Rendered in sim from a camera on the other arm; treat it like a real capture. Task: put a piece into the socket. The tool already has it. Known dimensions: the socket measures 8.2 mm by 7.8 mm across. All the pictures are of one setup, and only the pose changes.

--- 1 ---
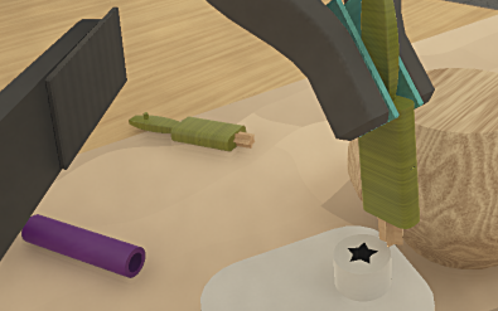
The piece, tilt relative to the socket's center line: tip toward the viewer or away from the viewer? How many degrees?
Toward, 2.3°
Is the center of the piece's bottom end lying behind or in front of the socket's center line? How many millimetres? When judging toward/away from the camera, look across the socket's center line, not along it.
Behind, 4.1 mm
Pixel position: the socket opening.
[361, 253]
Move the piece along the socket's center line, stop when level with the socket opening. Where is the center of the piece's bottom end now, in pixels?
[392, 241]
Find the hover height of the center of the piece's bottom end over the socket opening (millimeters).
0.6 mm

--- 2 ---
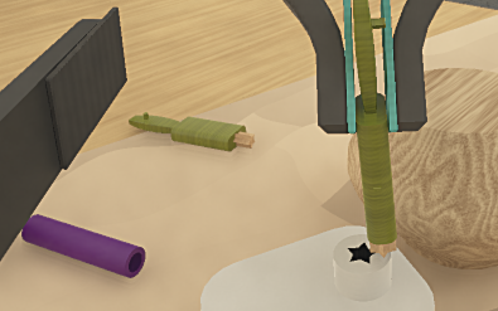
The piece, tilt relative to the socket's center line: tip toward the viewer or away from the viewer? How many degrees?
Away, 1.1°
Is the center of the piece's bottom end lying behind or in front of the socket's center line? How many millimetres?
In front, 0.5 mm
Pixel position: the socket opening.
[361, 253]
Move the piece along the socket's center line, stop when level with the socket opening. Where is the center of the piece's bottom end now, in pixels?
[383, 254]
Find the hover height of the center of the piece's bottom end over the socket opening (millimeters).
1.6 mm
